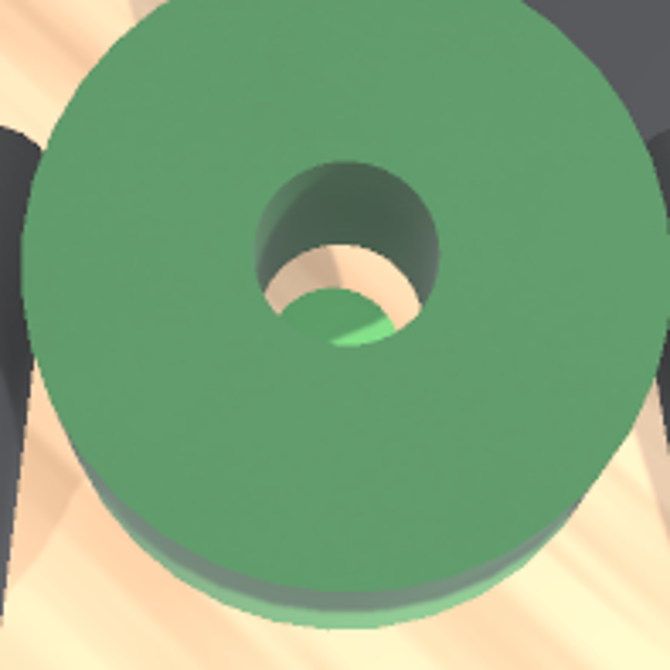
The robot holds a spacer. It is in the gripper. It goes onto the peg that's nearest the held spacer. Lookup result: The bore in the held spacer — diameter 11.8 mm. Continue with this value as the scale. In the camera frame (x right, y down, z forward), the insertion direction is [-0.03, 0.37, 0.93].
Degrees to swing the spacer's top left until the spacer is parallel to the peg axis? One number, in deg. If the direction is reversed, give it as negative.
-2
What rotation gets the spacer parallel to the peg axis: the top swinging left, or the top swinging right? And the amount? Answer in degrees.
Right, 2 degrees
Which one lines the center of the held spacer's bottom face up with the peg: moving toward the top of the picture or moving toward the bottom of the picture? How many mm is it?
Down, 0.9 mm
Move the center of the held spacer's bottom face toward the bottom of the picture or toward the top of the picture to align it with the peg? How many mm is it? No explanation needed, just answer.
Down, 0.9 mm
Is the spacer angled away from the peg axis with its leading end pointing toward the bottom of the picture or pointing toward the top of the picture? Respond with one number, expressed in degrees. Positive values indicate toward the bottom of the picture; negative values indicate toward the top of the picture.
+4
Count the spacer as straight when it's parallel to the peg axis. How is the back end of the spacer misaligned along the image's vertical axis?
Tilted up
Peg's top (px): [333, 356]
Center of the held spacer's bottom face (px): [340, 326]
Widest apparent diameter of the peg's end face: 139 px
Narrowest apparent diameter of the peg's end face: 135 px
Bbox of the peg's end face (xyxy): [265, 288, 401, 426]
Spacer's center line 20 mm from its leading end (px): [346, 255]
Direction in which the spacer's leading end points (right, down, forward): [0.00, 0.43, 0.90]
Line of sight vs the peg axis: 9 degrees
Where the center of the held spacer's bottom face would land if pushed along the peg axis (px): [334, 344]
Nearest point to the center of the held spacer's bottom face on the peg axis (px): [339, 339]
